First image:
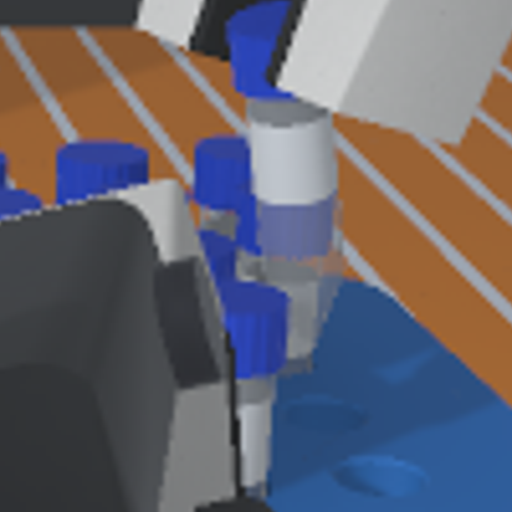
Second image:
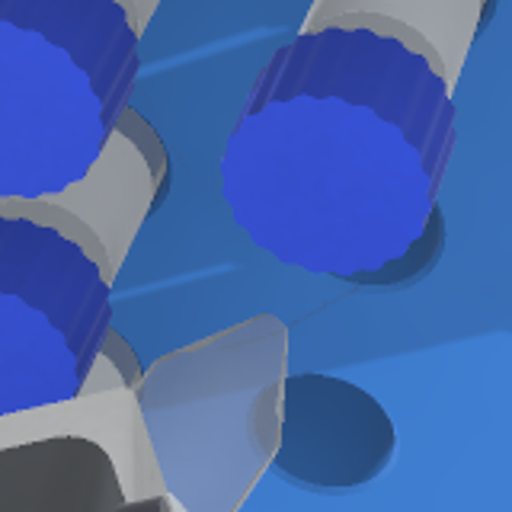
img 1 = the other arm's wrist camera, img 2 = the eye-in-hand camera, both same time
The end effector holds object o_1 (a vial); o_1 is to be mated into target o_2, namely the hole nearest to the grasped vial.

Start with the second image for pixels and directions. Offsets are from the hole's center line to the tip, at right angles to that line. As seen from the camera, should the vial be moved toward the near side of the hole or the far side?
near
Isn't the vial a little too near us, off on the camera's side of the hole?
No
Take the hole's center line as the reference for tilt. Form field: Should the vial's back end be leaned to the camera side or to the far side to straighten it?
The back end should be leaned 7° to the camera side.
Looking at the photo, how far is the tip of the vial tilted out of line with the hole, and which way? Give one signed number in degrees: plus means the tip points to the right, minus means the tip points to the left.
10°
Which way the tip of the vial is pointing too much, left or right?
It points too much to the right.
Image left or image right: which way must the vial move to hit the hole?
Image right
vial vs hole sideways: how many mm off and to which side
2.6 mm, left
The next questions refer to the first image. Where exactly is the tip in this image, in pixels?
x=309, y=335
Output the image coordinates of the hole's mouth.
x=324, y=414
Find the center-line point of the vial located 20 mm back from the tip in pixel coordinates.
x=293, y=156
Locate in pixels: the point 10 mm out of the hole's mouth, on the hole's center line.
x=331, y=324
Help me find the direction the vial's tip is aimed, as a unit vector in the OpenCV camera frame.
[0.13, 0.87, 0.48]
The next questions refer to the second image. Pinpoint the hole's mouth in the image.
x=361, y=226
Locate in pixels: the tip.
x=271, y=328
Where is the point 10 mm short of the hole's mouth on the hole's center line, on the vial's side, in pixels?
x=322, y=330
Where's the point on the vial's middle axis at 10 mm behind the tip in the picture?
x=189, y=443
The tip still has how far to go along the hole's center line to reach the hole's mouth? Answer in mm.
9.4 mm
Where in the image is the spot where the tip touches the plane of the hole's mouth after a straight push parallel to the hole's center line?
x=310, y=231
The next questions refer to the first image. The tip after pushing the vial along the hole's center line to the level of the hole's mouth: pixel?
x=302, y=420
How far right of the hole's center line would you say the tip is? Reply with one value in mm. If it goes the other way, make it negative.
-2.2
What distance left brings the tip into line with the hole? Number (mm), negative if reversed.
-2.2
